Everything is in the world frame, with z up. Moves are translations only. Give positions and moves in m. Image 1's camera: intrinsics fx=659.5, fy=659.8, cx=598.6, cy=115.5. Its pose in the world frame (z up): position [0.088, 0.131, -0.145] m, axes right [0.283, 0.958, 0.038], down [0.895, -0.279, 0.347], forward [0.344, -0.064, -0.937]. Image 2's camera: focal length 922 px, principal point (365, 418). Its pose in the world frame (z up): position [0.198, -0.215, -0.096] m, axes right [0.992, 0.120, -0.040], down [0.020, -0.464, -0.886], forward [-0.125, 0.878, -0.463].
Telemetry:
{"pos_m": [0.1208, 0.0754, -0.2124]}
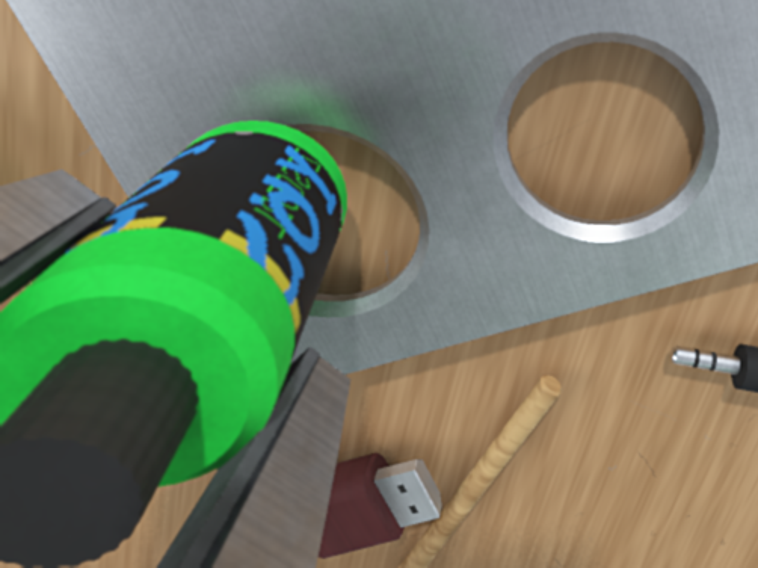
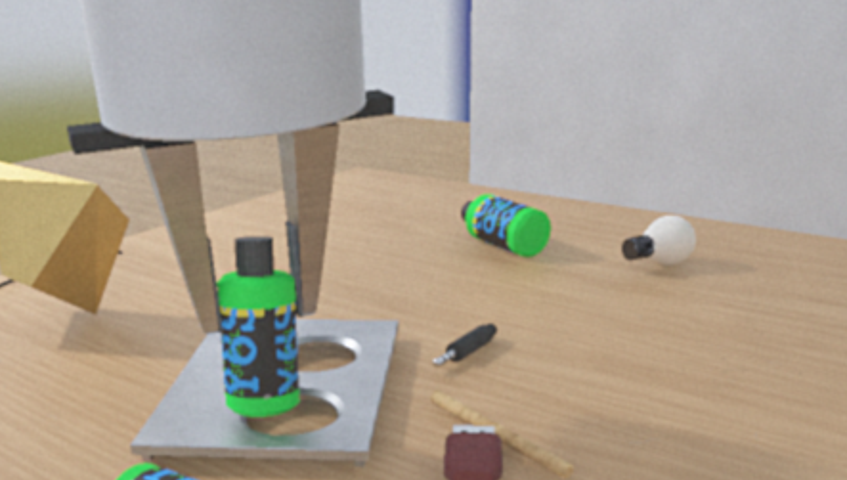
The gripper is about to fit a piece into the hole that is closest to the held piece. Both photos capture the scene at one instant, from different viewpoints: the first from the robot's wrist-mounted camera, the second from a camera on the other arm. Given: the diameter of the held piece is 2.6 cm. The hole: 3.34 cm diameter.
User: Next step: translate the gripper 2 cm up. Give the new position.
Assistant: [0.1208, 0.0754, -0.1924]
